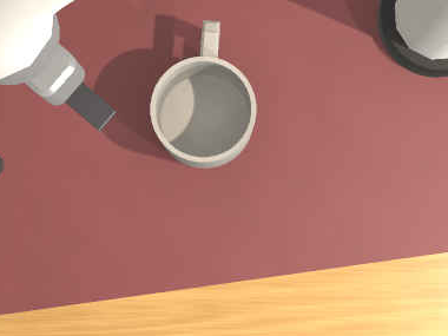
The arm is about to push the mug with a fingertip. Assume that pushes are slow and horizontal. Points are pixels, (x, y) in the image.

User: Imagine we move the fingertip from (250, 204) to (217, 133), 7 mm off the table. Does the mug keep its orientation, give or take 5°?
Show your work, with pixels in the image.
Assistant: In the image, it goes mostly up.
The center of mass is at (204, 107).
The push's line passes through the center of mass.
Pushing up, through the center of mass, slides it with almost no turn.
Answer: Yes
